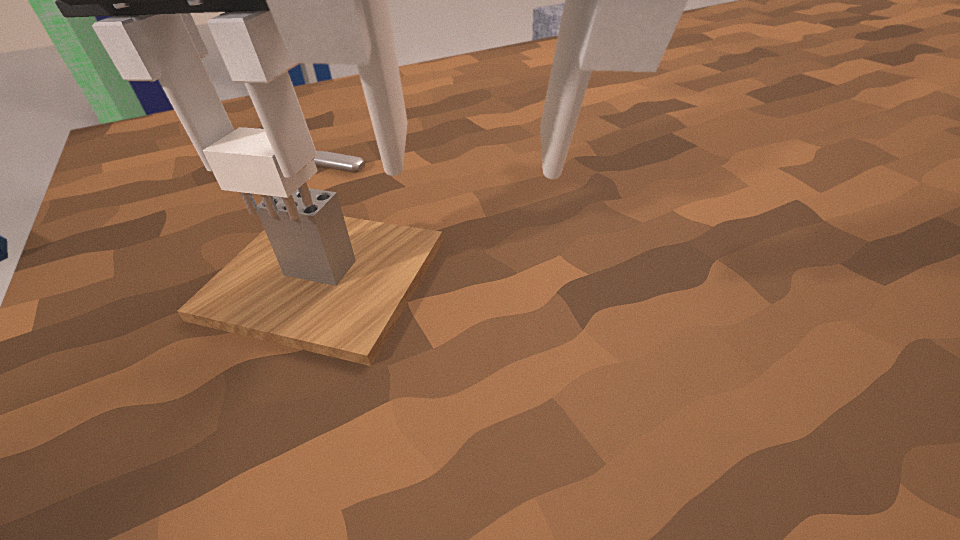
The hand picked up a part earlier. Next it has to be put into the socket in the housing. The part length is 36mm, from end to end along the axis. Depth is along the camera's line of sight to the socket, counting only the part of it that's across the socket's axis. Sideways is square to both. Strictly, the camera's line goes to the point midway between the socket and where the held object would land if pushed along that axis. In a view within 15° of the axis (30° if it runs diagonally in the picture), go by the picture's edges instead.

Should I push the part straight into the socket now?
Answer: Not yet. Move the part 8.2 mm to the right and 7.6 mm further from the camera. Then push it straight in.
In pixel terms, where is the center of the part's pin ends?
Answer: (281, 207)
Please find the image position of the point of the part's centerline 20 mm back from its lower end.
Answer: (267, 172)
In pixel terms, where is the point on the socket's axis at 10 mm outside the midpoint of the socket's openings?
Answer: (290, 182)
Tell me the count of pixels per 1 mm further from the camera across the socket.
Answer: 1.0
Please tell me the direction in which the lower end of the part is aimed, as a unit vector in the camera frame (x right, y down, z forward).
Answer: [0.07, 0.76, 0.64]
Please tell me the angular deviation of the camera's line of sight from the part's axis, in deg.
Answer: 61.9
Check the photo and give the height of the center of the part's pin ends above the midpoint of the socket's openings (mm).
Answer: 2.0
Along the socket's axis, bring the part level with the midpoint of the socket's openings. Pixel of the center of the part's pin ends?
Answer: (282, 211)
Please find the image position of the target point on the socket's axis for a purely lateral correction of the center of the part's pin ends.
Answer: (295, 196)
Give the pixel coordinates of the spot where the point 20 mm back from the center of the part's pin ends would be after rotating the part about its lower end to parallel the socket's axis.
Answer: (268, 172)
